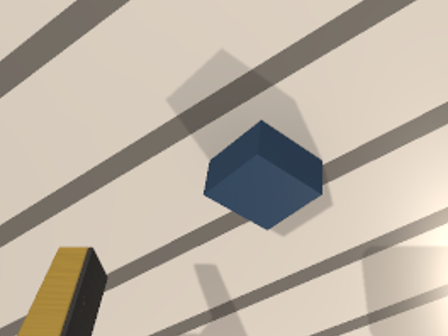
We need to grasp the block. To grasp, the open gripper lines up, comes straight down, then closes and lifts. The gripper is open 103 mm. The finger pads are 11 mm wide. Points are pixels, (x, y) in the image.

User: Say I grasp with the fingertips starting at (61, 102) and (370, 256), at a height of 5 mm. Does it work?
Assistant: Yes.
